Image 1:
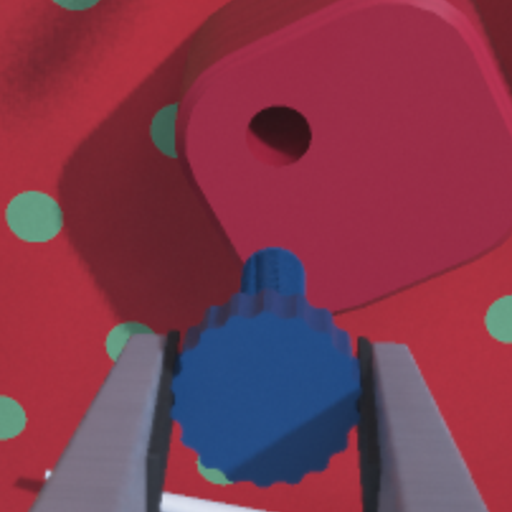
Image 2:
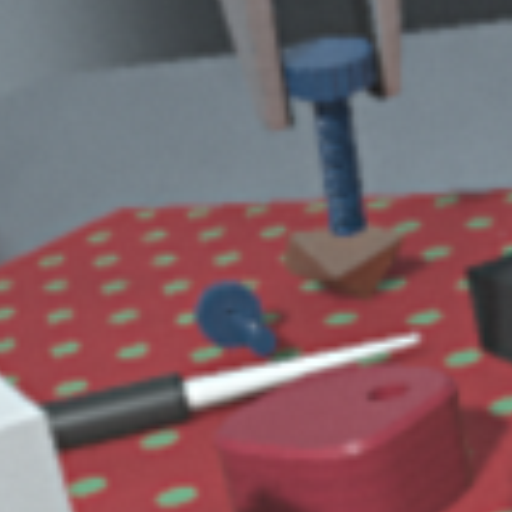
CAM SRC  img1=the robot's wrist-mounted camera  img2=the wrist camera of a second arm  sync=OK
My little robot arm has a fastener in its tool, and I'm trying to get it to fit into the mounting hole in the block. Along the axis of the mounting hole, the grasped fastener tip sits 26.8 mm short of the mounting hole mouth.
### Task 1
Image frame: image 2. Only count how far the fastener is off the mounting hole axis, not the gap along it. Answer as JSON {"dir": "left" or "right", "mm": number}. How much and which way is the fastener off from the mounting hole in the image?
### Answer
{"dir": "left", "mm": 1}
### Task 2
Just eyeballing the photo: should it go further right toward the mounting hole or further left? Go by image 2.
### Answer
It should go further right.
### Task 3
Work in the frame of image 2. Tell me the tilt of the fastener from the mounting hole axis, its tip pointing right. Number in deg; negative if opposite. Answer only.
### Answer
-4.1
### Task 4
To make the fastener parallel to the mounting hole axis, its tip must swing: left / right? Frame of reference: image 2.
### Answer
right
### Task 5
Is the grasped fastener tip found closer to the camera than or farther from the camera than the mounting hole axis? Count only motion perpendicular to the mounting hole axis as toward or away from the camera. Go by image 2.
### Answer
farther
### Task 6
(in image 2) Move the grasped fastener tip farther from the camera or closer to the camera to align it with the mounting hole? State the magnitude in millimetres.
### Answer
closer, 2 mm
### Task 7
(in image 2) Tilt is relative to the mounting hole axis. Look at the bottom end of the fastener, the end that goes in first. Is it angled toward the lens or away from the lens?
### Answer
away
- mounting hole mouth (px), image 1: x=278, y=136
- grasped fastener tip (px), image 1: x=273, y=276
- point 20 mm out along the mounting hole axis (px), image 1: x=275, y=224
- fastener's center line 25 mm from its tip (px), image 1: x=266, y=383
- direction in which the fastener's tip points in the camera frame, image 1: [0.09, -0.39, 0.91]
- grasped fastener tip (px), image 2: x=349, y=229
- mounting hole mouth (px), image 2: x=388, y=391
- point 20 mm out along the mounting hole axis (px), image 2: x=362, y=272
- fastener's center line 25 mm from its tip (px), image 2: x=327, y=76
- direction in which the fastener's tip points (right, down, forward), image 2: [0.16, 0.96, 0.24]
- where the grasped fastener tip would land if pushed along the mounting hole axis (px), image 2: x=383, y=389
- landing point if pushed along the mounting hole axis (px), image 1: x=278, y=151
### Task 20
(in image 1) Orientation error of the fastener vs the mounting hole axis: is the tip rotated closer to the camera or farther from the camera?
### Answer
farther
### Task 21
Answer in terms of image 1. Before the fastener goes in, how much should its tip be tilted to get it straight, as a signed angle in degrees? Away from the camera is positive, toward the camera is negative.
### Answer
-9.9°
